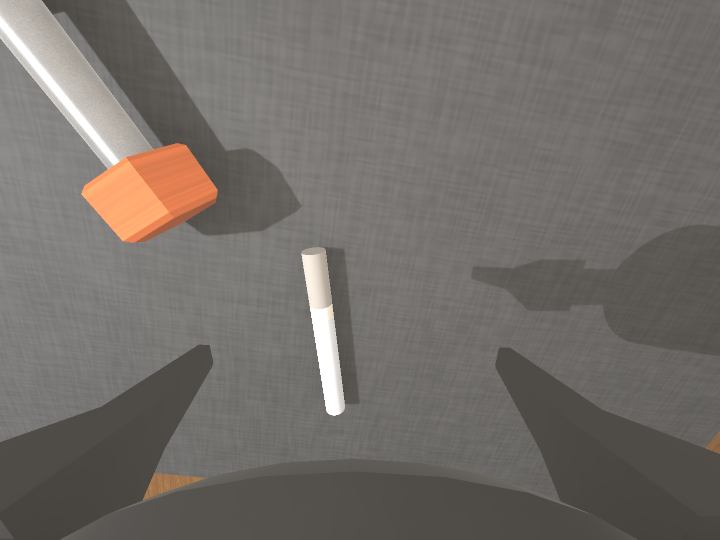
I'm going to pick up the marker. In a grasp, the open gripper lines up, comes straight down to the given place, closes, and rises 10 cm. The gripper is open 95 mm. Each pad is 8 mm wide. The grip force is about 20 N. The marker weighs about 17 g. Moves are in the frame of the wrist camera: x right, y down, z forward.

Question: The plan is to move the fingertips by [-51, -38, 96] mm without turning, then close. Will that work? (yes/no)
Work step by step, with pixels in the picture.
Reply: Open fingertips: [208, 254] and [352, 255]
Their height above the table: 12 mm
Way in: clear.
The fingers overlap it by 5 mm from their tips.
They meet a corner or a slope.
That's too steep for friction to hold.
Answer: no
